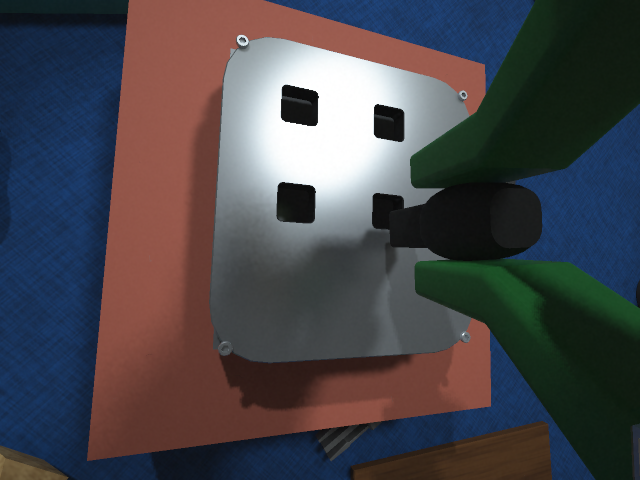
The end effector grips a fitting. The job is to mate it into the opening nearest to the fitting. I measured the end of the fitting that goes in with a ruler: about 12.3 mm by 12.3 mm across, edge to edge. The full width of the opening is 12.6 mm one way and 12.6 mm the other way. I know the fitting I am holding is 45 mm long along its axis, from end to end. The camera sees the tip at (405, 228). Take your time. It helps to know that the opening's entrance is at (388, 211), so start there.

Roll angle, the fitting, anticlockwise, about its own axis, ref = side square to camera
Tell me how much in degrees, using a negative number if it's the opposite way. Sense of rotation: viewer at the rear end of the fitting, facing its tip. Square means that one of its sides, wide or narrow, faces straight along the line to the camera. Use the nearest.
-3.5
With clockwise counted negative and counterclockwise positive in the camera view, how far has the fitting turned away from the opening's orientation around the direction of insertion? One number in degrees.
+5.1°
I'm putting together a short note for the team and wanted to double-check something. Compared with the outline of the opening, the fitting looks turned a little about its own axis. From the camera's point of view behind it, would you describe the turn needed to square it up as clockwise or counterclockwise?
Clockwise
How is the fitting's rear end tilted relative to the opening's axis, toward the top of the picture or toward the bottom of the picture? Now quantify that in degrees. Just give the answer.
down, 2.4°
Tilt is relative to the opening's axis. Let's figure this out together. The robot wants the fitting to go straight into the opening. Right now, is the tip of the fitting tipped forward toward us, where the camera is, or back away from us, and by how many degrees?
Back away from us, 5.3 degrees.
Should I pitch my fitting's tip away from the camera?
No.
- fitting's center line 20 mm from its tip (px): (440, 225)
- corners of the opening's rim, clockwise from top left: (373, 193), (403, 196), (402, 229), (372, 227)
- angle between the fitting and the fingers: 0.0°
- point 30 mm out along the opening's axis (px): (443, 194)
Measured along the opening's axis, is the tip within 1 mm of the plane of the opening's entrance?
no
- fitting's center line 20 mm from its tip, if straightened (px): (445, 221)
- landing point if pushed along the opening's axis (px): (390, 231)
